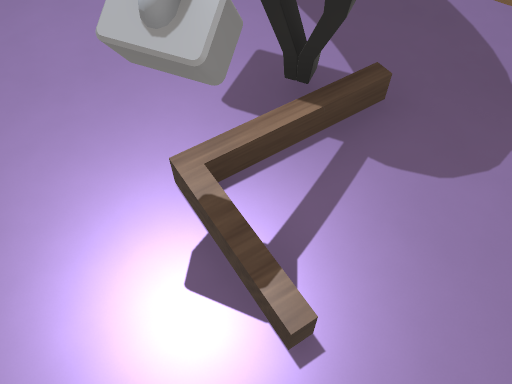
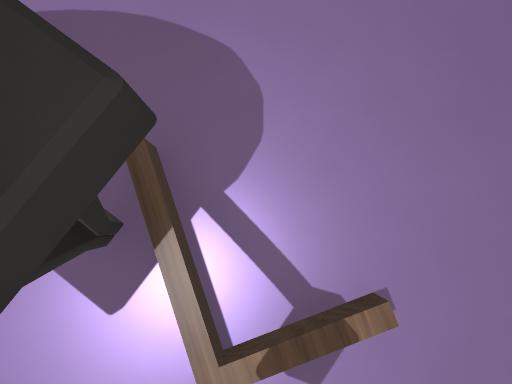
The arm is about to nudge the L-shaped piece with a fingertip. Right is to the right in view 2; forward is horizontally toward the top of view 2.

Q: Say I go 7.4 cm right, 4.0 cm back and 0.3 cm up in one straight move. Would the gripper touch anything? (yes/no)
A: yes
